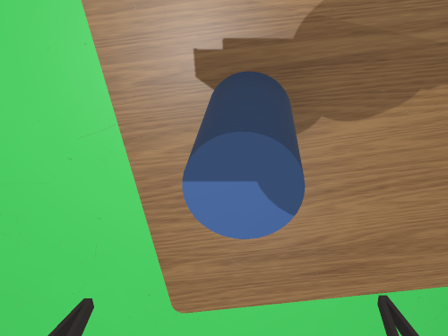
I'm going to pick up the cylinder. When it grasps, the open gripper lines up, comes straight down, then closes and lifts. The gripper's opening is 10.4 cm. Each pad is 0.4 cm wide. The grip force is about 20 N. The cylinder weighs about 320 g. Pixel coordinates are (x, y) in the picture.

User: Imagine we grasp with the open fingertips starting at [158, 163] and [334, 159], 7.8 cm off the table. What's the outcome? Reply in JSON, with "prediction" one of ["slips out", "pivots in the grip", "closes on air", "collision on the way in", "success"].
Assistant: {"prediction": "success"}
